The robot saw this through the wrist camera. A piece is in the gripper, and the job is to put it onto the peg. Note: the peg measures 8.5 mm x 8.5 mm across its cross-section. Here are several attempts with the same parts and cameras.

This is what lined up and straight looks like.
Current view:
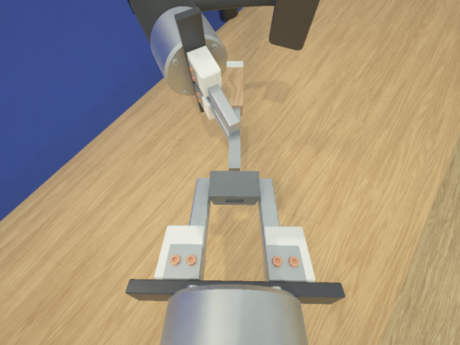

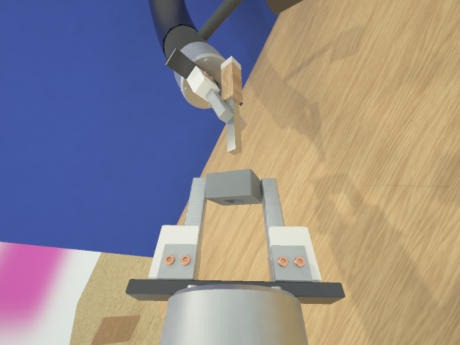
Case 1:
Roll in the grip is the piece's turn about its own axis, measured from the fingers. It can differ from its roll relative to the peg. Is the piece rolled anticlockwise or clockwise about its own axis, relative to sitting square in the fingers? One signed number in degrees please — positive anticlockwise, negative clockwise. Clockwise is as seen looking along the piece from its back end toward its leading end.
+20

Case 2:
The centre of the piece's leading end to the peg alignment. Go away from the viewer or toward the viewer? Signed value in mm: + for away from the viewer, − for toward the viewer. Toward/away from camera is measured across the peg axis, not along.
+9.9

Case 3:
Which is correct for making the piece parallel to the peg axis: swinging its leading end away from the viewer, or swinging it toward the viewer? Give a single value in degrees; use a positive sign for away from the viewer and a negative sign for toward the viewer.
+2

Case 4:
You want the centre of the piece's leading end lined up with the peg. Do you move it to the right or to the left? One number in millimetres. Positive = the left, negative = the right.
-0.4

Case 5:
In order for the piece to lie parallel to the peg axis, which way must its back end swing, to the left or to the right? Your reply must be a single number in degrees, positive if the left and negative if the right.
-3

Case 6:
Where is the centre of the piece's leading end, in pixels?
[235, 178]

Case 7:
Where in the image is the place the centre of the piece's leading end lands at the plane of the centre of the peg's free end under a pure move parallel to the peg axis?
[234, 146]

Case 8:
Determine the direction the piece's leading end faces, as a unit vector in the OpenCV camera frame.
[0.01, -0.95, 0.32]

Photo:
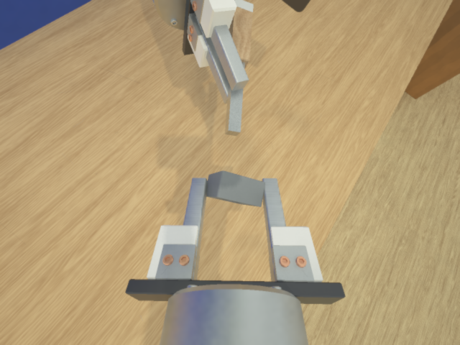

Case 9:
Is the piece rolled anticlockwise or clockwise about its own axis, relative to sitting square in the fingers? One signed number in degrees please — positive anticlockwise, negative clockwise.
-24

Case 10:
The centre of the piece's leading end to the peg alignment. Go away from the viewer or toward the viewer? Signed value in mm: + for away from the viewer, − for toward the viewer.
-12.5

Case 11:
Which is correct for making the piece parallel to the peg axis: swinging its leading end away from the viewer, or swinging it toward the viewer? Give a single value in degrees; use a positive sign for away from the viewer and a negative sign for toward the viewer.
-2

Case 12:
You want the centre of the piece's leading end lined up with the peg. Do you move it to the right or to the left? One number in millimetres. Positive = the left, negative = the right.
+4.1

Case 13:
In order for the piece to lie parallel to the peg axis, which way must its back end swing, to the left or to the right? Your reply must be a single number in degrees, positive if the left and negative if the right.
-8

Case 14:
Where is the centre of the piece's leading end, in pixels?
[235, 178]

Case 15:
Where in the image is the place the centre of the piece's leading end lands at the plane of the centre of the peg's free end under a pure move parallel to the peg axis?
[237, 139]

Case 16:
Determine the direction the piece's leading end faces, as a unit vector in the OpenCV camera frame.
[0.20, -0.96, 0.18]

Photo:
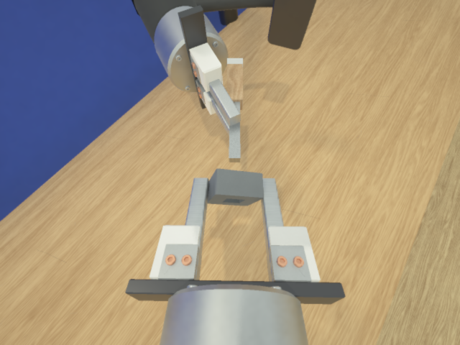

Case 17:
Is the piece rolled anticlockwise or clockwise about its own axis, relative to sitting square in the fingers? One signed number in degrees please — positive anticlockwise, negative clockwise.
-17

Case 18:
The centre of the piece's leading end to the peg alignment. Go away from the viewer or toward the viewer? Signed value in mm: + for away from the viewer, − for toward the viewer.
+3.1

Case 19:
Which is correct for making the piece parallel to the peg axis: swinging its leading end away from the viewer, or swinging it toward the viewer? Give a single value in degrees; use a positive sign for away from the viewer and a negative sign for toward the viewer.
0

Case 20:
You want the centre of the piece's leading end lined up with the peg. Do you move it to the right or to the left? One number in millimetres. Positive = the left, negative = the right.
-0.7

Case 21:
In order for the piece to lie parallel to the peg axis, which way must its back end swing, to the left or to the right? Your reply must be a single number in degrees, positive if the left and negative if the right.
0

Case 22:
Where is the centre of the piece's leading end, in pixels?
[233, 178]

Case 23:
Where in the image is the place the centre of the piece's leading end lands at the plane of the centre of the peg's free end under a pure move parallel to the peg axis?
[233, 158]

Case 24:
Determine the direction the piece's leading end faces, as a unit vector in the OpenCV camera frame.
[0.01, -0.94, 0.34]

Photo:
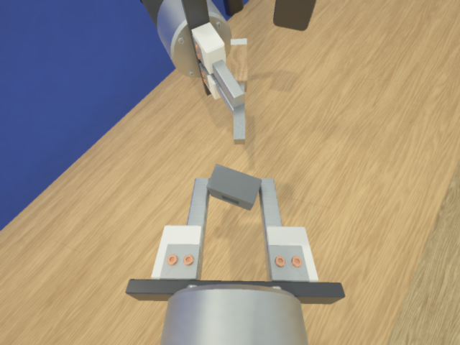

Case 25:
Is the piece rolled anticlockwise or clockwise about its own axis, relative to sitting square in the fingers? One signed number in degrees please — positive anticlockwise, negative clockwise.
0

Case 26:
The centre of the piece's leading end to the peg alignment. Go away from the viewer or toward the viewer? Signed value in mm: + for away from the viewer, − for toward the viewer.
-4.0

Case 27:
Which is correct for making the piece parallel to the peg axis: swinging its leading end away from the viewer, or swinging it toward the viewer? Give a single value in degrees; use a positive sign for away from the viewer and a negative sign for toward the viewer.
0

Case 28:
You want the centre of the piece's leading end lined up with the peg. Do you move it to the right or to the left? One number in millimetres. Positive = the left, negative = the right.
-0.9

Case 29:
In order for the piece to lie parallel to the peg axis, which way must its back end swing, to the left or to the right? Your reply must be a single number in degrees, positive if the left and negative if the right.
-20

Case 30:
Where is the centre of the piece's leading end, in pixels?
[238, 178]

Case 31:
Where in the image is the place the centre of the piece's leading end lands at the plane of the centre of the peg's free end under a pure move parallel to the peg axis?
[238, 144]

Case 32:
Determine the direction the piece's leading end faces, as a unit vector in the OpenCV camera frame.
[0.36, -0.89, 0.28]
